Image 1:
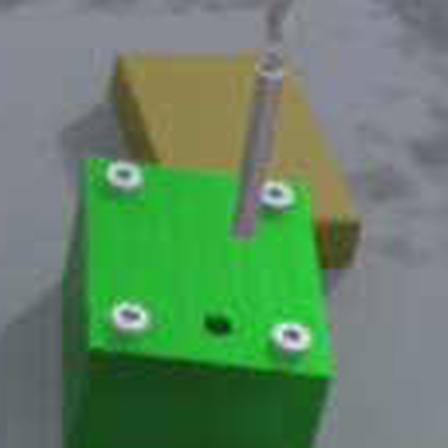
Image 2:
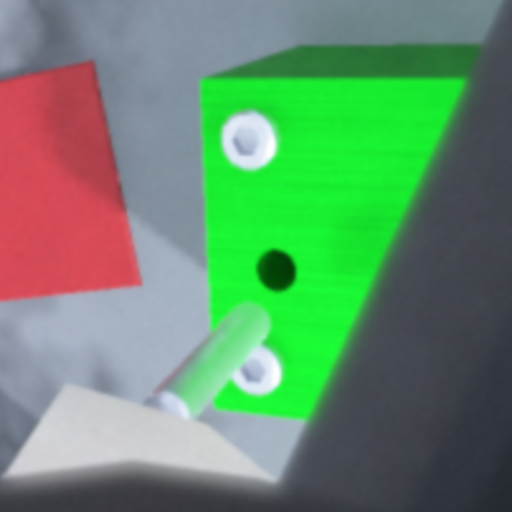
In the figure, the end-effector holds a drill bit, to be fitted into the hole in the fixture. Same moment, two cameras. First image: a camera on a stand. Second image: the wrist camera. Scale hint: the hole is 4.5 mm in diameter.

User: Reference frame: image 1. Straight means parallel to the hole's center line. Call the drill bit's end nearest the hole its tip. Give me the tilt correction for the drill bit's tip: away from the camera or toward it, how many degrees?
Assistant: Away from the camera, 10°

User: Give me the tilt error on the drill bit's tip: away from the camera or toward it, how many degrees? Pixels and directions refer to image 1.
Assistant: Toward the camera, 10°

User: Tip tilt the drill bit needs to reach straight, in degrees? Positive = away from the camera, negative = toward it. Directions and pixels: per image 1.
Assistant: +10°

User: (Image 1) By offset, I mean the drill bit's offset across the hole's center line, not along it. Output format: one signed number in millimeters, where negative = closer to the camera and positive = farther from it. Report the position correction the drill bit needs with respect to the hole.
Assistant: -4

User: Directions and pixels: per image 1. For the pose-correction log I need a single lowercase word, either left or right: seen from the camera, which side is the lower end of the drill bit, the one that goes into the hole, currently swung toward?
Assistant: right

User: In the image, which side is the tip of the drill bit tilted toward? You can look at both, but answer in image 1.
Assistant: Right

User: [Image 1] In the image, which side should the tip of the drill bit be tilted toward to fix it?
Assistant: Left
